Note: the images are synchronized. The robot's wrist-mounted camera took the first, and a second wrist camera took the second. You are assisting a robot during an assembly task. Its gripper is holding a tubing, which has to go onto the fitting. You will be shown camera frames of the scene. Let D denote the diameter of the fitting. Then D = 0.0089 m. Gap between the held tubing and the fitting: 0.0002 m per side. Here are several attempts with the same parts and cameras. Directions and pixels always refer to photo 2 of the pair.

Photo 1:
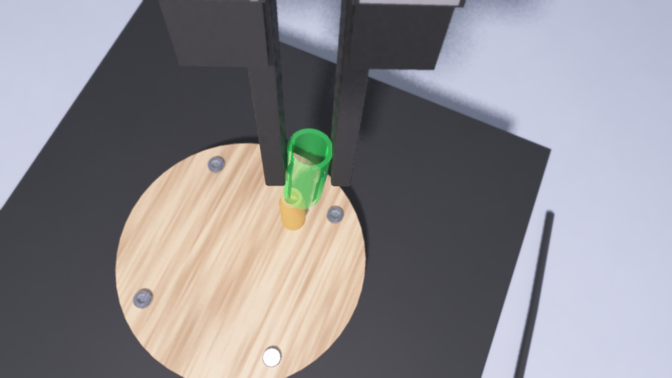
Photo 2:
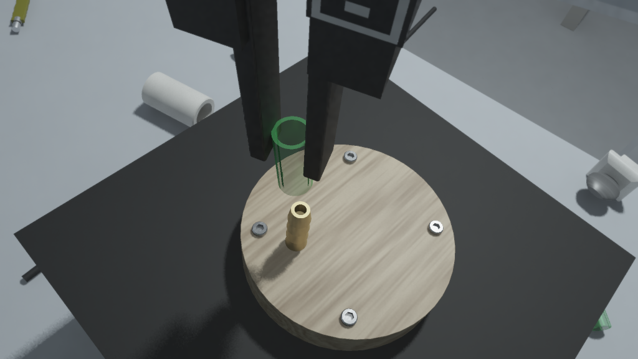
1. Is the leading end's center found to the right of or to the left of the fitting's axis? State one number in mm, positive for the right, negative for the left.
-3.0
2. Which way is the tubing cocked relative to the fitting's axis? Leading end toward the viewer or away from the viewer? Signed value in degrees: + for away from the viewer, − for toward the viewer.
3
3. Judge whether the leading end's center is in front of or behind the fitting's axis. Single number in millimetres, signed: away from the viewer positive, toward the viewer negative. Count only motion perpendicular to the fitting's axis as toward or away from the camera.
3.2
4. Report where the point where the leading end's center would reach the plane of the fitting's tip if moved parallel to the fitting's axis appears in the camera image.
(293,201)
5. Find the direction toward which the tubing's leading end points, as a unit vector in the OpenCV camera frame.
[0.00, 0.53, 0.85]

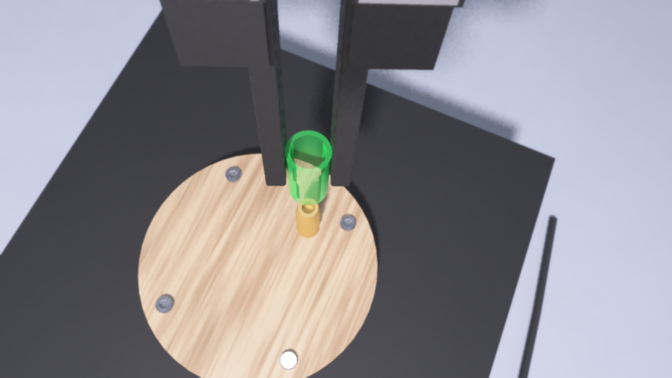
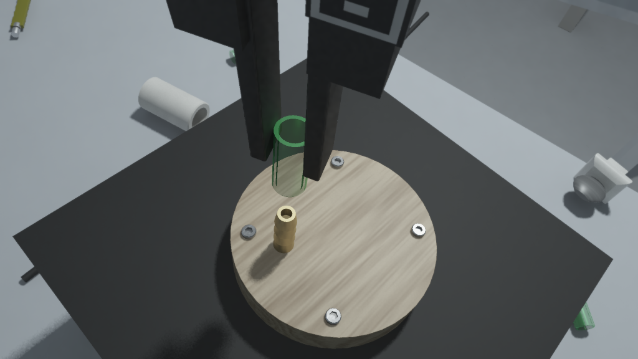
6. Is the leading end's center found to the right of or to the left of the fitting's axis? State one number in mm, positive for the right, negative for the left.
0.0
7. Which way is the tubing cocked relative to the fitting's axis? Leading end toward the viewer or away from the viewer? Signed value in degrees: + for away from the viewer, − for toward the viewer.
0
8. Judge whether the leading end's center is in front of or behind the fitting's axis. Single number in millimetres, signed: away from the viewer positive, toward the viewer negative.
0.0
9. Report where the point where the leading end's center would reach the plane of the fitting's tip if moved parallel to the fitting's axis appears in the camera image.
(286,213)
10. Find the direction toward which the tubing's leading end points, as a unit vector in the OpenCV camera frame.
[-0.10, 0.56, 0.82]

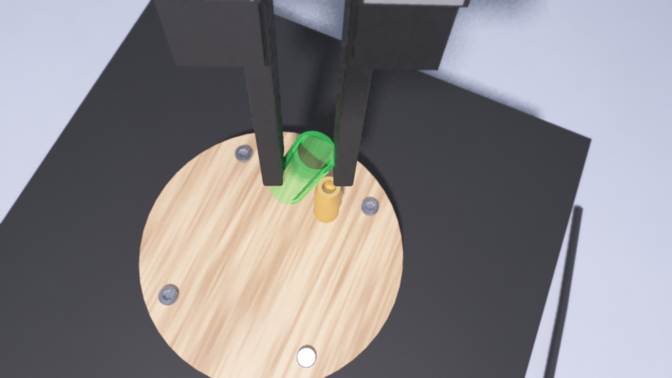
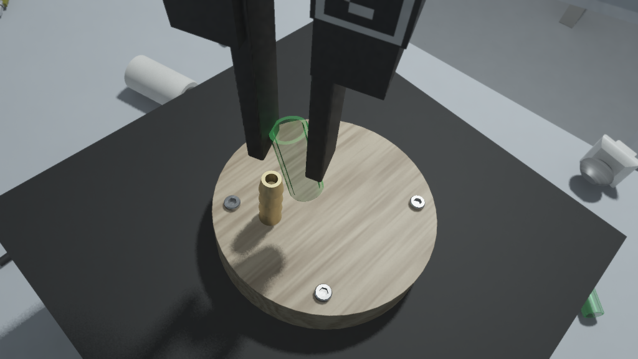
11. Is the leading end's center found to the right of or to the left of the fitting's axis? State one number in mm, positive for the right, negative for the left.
12.0
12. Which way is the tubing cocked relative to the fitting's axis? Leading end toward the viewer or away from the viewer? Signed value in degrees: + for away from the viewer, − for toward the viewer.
-5
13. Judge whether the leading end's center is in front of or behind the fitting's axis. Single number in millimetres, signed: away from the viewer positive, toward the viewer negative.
-3.5
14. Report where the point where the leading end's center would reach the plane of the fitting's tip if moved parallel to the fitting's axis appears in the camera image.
(305,190)
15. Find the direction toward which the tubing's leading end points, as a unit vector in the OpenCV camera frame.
[0.17, 0.64, 0.75]

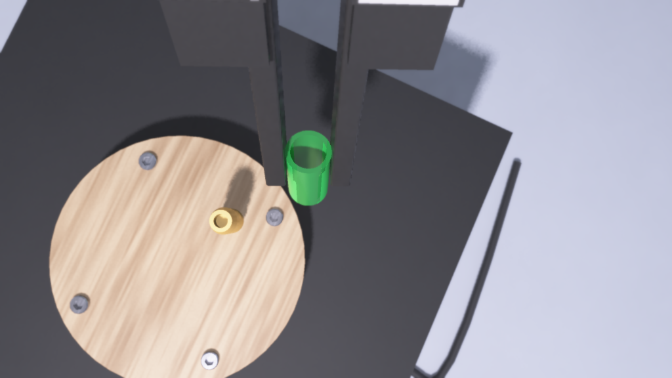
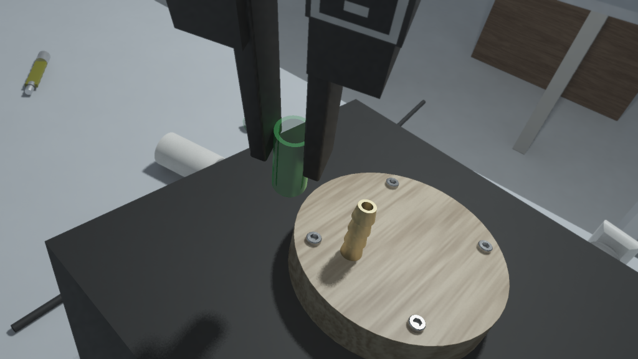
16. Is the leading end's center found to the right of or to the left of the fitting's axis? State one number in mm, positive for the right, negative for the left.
-28.3
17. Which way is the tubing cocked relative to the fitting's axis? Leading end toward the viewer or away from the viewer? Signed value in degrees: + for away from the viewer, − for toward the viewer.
16
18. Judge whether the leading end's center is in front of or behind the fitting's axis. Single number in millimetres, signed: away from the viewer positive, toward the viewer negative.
-6.8
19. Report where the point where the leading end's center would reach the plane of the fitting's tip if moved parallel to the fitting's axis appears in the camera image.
(286,197)
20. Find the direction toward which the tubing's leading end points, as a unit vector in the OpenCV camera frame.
[-0.10, 0.56, 0.82]

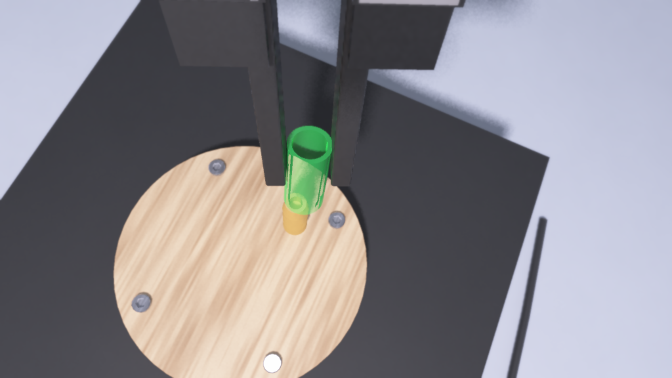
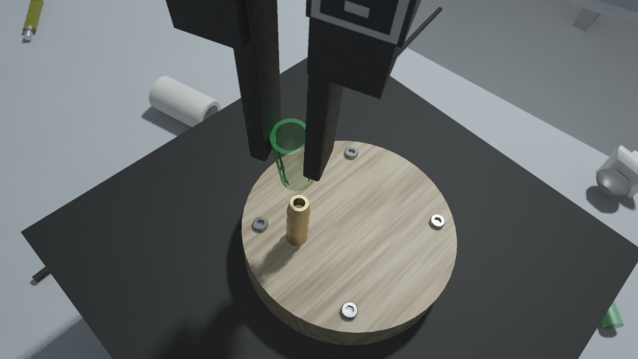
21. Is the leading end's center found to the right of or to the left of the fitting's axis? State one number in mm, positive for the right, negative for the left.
-1.3
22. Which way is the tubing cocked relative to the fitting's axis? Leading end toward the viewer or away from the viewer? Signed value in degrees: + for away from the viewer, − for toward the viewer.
11
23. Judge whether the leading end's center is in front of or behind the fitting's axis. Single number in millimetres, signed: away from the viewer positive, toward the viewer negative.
3.0
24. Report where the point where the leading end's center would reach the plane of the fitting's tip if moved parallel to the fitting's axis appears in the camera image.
(296,195)
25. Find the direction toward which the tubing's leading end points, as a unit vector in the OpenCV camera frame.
[0.03, 0.41, 0.91]
